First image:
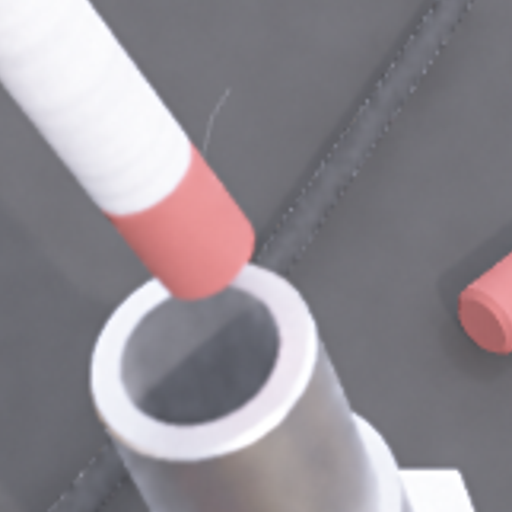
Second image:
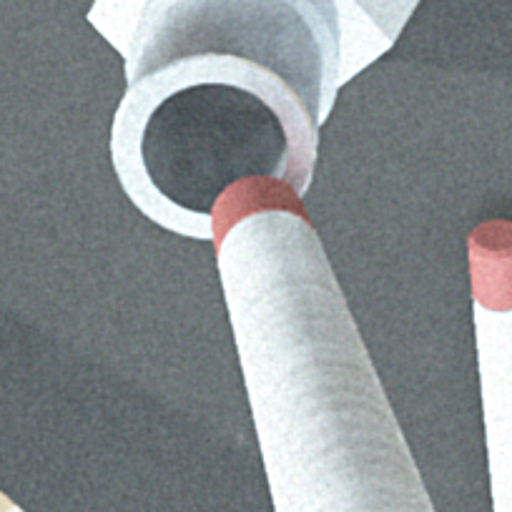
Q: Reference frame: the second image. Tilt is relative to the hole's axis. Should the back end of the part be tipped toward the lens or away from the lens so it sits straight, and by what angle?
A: Away from the lens, 8°

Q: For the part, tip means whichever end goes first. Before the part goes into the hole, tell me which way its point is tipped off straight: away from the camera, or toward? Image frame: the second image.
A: Away

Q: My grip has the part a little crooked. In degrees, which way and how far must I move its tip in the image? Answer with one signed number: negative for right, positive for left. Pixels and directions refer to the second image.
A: -8°

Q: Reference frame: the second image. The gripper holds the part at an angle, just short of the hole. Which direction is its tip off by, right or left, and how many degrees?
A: Left, 8 degrees

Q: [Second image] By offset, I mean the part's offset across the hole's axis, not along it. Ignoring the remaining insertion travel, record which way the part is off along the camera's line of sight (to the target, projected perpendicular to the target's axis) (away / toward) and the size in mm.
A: Away, 5.4 mm

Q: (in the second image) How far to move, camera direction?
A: 5.4 mm toward the camera.

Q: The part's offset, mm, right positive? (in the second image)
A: 5.7 mm
